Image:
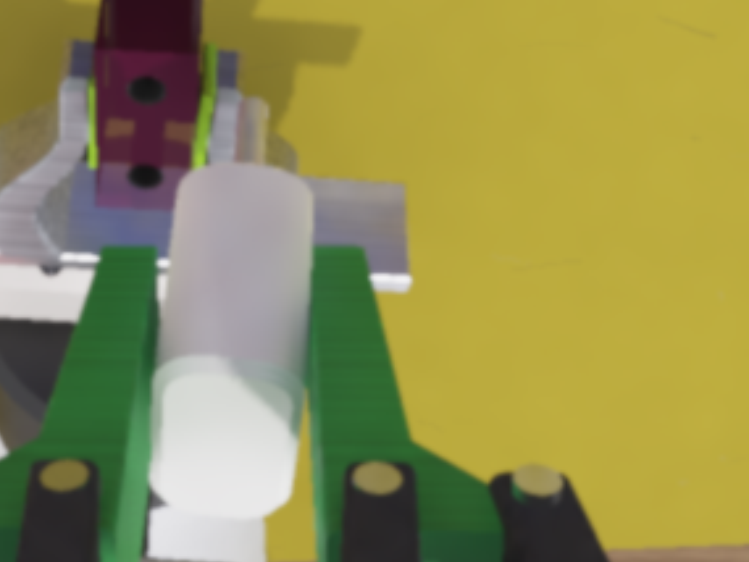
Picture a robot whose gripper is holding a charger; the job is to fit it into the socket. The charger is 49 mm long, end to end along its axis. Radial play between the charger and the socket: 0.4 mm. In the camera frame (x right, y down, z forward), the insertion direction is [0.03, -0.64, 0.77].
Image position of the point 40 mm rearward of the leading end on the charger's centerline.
(228, 383)
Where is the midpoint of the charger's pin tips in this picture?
(248, 148)
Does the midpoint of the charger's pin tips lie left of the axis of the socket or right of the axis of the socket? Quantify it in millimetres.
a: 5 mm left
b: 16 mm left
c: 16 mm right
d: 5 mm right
c
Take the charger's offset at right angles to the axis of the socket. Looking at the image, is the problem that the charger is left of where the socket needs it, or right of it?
It's right of it.
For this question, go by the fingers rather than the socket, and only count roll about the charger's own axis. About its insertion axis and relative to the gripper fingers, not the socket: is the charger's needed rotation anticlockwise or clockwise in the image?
anticlockwise
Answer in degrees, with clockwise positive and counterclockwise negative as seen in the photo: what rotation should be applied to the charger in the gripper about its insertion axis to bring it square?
-4°
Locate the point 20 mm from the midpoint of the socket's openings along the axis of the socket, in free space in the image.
(136, 236)
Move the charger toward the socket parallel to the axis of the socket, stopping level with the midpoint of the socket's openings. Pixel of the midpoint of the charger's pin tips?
(249, 126)
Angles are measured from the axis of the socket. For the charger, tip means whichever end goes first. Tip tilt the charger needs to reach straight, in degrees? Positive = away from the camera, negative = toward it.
+2°
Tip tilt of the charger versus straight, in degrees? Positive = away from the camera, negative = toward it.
-2°
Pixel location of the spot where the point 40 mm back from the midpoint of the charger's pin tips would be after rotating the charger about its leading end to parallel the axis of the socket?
(247, 378)
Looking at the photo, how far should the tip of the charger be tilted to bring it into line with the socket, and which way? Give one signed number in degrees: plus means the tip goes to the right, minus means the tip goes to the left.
-3°
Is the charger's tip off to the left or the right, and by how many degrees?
The right, 3°
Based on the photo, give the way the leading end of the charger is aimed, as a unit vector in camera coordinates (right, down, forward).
[0.09, -0.66, 0.74]
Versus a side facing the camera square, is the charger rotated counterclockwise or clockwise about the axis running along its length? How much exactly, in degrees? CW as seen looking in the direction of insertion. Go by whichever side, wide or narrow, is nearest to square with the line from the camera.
0 degrees
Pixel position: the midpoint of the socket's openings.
(145, 135)
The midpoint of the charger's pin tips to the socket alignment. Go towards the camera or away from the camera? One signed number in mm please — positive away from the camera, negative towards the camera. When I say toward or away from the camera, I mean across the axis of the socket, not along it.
3
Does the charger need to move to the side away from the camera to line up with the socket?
Yes
